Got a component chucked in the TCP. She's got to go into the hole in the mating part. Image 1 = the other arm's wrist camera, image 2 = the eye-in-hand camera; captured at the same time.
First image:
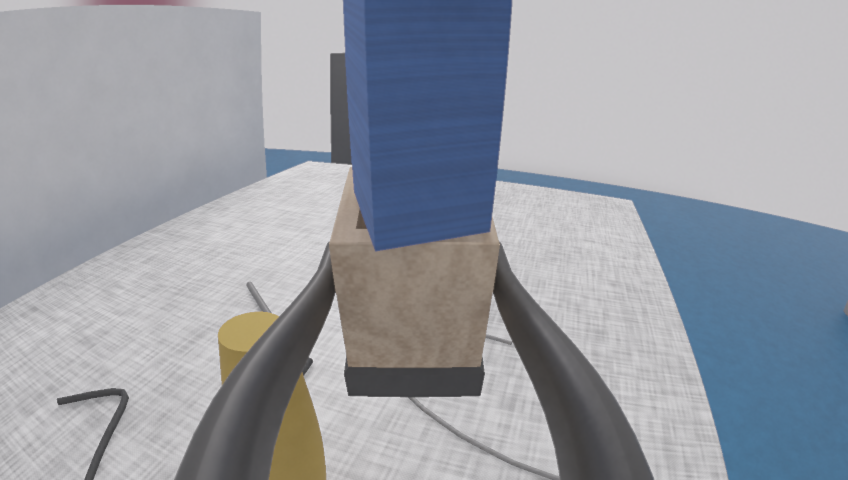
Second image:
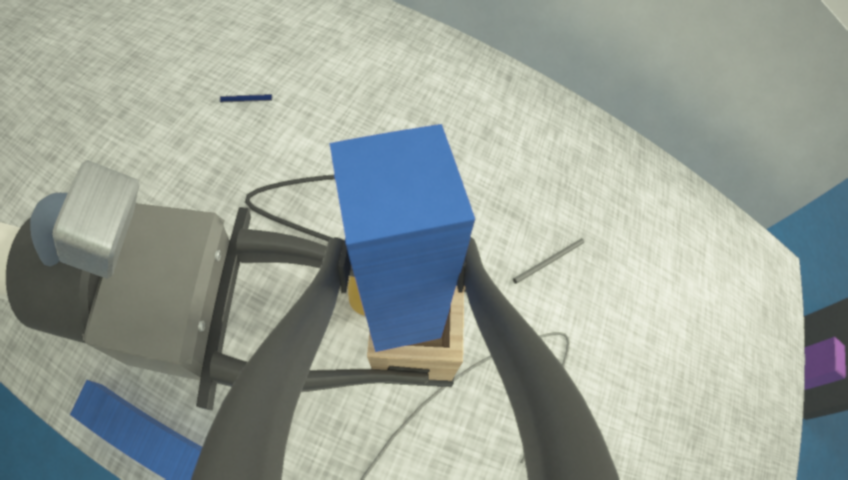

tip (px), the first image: (417, 210)
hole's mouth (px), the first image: (414, 198)
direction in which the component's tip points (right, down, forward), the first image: [-0.01, 0.80, 0.60]
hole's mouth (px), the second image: (417, 314)
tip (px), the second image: (400, 314)
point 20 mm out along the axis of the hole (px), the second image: (418, 298)
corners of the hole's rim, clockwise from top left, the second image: (386, 281), (451, 285), (449, 348), (381, 344)
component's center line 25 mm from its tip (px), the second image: (400, 294)
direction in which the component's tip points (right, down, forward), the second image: [-0.02, 0.45, 0.90]
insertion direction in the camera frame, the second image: [-0.02, 0.45, 0.89]
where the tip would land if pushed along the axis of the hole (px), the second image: (400, 314)
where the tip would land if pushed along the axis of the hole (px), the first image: (417, 213)

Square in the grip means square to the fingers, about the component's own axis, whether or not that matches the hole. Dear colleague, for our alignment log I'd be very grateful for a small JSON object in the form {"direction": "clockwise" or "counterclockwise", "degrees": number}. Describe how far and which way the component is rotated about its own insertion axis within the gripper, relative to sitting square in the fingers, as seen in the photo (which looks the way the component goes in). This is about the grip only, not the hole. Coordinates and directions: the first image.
{"direction": "counterclockwise", "degrees": 12}

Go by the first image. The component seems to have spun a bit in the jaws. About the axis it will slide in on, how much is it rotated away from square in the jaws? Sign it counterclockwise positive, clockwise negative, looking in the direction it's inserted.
12°

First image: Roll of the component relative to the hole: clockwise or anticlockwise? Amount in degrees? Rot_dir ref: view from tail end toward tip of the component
16° anticlockwise

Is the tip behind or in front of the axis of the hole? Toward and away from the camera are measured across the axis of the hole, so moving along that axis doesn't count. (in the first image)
in front

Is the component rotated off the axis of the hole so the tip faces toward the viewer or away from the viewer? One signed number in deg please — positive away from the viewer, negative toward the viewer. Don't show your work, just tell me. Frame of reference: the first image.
0

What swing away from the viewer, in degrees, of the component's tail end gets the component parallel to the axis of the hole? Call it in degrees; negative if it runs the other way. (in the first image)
0

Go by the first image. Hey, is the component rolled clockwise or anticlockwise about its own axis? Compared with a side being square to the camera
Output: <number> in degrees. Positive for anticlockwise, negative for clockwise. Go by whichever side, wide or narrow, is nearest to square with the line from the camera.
17

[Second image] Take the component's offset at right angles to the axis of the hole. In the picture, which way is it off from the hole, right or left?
left

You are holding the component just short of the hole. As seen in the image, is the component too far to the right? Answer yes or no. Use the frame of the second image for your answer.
No
